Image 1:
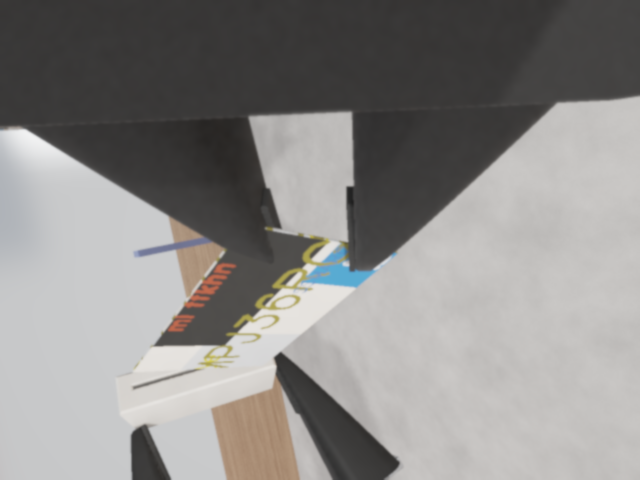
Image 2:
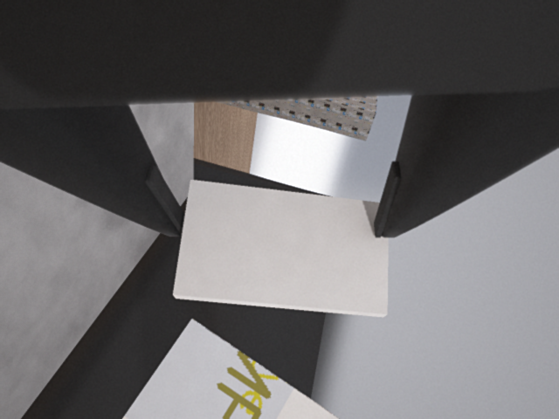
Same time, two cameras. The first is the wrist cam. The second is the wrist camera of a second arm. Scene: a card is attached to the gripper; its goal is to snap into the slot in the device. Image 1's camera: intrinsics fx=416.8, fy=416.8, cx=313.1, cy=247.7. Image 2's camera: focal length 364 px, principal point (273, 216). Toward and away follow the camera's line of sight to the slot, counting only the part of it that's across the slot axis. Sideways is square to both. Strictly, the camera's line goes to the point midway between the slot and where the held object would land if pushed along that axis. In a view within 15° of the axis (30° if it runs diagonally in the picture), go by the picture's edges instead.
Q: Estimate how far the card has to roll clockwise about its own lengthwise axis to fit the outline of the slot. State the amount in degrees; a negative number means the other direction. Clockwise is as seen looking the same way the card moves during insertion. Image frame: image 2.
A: -4
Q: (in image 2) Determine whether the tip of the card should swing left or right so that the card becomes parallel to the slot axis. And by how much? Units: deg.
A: 28° left
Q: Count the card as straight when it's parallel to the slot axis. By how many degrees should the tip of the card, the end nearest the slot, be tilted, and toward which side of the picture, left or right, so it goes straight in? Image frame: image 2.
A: 28° to the left
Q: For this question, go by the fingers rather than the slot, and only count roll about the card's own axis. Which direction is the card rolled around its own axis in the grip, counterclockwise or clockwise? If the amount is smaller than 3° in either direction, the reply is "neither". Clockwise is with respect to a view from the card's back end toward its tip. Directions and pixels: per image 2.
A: counterclockwise
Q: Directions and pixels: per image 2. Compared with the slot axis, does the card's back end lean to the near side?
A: yes
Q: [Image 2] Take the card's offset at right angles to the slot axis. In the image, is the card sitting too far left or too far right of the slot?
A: Left
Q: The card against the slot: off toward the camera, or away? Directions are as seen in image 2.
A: toward the camera
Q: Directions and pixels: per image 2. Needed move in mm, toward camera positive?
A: -7 mm
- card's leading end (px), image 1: (204, 367)
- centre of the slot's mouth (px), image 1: (199, 367)
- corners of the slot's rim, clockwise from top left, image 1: (133, 384), (258, 348), (259, 352), (134, 388)
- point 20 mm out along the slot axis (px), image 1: (194, 352)
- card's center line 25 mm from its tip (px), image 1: (232, 339)
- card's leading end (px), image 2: (267, 369)
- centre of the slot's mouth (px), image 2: (277, 307)
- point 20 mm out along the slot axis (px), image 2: (271, 372)
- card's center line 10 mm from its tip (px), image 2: (248, 400)
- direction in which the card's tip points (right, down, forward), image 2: [0.54, -0.80, 0.27]
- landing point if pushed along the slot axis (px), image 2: (272, 307)
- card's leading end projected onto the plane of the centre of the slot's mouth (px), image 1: (207, 380)
